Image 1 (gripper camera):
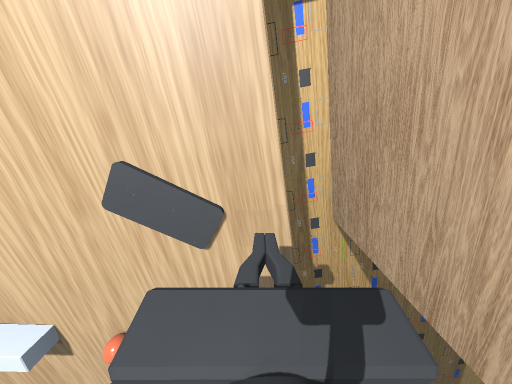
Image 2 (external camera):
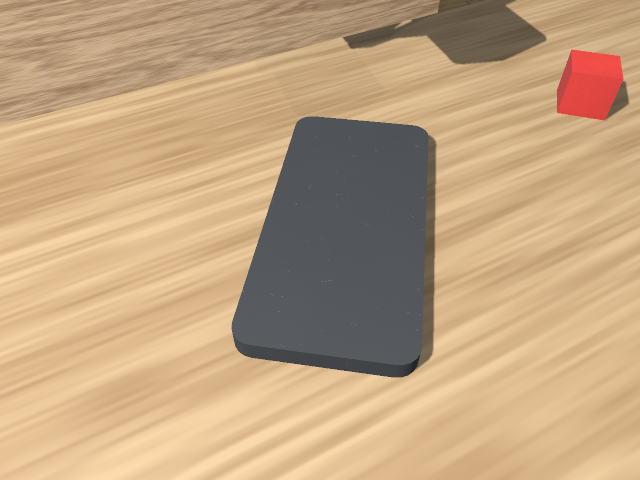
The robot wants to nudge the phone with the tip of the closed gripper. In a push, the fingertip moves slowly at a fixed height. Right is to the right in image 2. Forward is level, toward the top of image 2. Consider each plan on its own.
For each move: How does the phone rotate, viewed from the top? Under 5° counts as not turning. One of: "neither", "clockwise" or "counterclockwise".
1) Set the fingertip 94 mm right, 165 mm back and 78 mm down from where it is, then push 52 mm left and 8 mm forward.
clockwise
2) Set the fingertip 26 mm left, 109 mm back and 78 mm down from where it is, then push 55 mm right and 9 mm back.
neither
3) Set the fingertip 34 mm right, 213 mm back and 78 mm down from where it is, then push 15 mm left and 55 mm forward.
clockwise
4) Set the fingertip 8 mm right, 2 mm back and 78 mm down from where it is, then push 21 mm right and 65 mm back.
neither
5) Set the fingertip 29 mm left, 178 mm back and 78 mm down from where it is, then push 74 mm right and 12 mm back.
counterclockwise
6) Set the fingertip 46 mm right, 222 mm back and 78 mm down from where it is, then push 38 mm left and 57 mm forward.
clockwise
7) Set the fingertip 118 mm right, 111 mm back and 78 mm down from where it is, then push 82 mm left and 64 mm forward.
counterclockwise
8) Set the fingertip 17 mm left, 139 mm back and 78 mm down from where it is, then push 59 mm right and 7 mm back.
counterclockwise
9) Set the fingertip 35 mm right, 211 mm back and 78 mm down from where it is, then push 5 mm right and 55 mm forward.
neither
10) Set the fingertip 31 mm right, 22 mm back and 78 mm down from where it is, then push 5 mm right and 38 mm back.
neither
